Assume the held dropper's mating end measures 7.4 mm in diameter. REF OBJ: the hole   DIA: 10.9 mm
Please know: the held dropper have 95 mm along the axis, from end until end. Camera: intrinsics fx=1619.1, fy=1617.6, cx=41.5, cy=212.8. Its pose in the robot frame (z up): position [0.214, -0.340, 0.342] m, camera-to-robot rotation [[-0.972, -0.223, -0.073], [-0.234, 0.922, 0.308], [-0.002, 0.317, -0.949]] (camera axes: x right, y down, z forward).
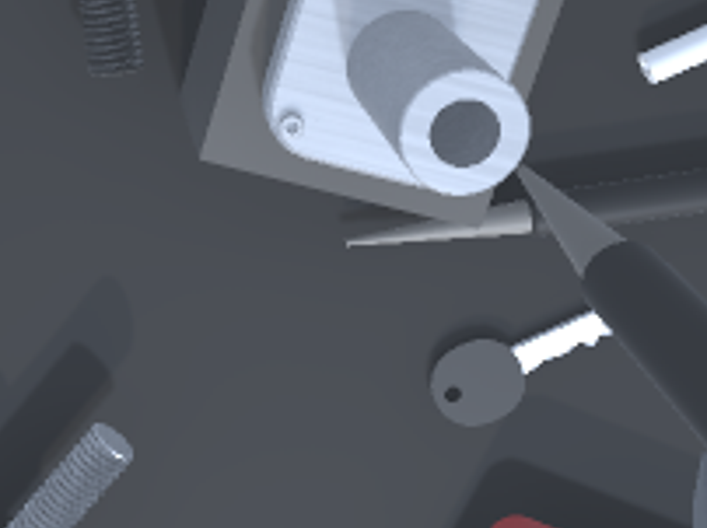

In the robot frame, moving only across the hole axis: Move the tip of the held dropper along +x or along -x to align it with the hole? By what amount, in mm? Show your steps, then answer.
Move right ≈ -0.2 mm, along [-0.97, -0.23, 0.00]
Move toward the bottom of the picture ≈ 3.1 mm, along [-0.23, 0.97, 0.00]
x: -0.2 × -0.97 + 3.1 × -0.23 = -0.5 mm
Answer: 0.5 mm -x
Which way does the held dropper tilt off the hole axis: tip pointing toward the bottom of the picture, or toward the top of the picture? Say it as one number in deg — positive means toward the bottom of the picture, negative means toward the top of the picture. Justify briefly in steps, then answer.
Tip at [522, 170]
50 mm back along its center line: [653, 312]
If it were straight, that would be at [654, 308]
The difference has a component of 4.4 px toward the bottom of the picture
At about 8.85 px/mm, that's 4.4 / 8.85 = 0.5 mm
Its back end leans asin(0.5 / 50) = 1° that way, so its tip points toward the top of the picture
Answer: -1
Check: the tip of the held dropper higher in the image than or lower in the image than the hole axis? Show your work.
Tip at [522, 170], hole at [464, 133]
Gap along the axis ≈ 29.6 mm
Pushed straight in, it lands at [467, 113]
Its miss has a component of 19.8 px toward the top of the picture
Scale that way ≈ 6.34 px/mm
Offset = 19.8 / 6.34 = 3.1 mm
Answer: Higher
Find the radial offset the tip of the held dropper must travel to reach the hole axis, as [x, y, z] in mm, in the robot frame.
[-0.6, 3.1, 0.0]
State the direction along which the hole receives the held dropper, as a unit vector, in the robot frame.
[0.00, 0.00, -1.00]
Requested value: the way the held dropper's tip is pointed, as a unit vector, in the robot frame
[0.00, -0.01, -1.00]
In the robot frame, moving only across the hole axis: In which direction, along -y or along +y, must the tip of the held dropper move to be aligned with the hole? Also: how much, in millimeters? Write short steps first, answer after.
Move right ≈ -0.2 mm, along [-0.97, -0.23, 0.00]
Move toward the bottom of the picture ≈ 3.1 mm, along [-0.23, 0.97, 0.00]
y: -0.2 × -0.23 + 3.1 × 0.97 = 3.1 mm
Answer: 3.1 mm +y
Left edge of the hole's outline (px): [429, 133]
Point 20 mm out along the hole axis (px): [499, 171]
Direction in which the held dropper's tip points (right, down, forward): [0.00, -0.33, 0.95]
